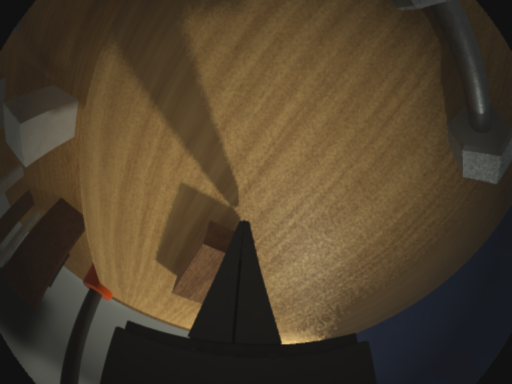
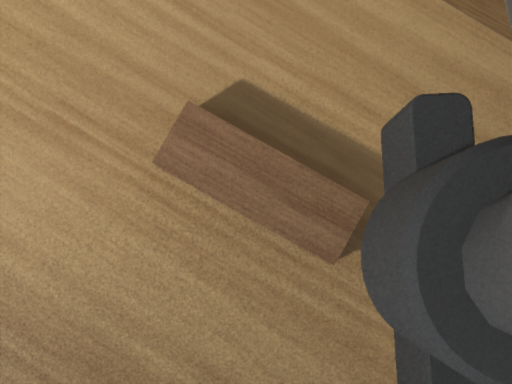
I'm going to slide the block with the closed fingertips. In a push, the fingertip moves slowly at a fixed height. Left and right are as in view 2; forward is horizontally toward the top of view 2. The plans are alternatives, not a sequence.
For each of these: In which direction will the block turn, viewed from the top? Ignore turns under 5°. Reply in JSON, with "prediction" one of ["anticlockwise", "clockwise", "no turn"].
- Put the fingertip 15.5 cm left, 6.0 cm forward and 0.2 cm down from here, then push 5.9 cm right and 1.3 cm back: {"prediction": "no turn"}
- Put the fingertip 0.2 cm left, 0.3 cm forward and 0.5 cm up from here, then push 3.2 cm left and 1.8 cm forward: {"prediction": "no turn"}
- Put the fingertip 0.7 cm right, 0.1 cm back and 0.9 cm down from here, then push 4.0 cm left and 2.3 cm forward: {"prediction": "no turn"}
